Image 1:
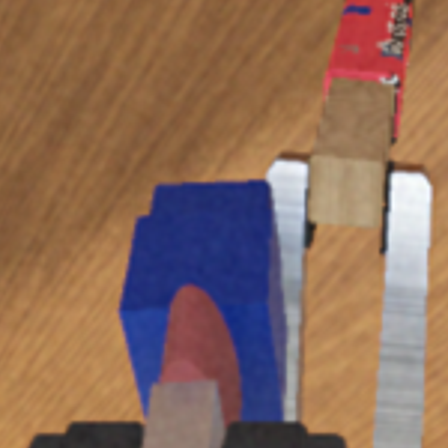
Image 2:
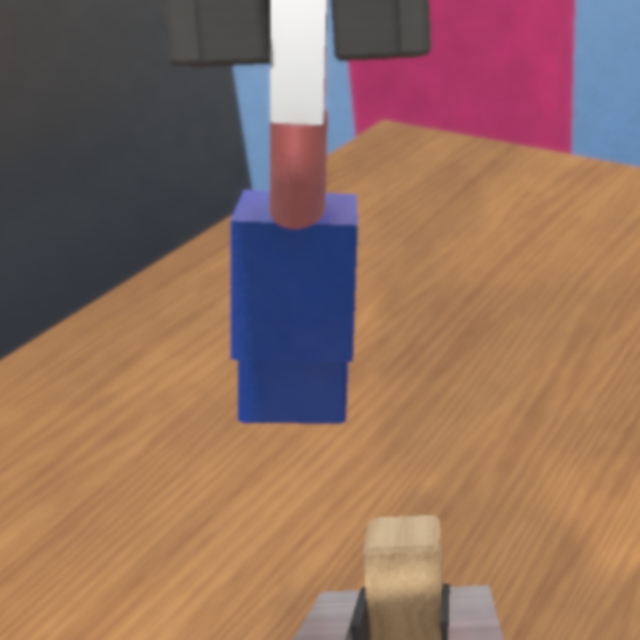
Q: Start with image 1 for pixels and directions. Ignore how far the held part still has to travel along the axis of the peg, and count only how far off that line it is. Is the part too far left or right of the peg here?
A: left
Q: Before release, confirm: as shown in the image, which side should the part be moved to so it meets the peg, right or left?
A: Right
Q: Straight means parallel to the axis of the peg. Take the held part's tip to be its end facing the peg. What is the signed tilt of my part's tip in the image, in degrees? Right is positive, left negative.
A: -7°
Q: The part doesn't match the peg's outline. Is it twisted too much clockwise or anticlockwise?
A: anticlockwise
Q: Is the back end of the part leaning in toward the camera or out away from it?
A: away
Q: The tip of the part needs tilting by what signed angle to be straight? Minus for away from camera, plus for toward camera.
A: -4°
